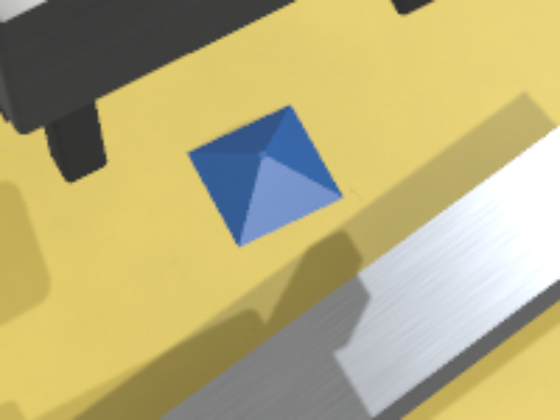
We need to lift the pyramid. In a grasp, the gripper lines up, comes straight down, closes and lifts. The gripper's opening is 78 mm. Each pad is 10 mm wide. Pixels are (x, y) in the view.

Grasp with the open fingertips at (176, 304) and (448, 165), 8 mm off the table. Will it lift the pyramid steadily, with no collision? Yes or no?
No
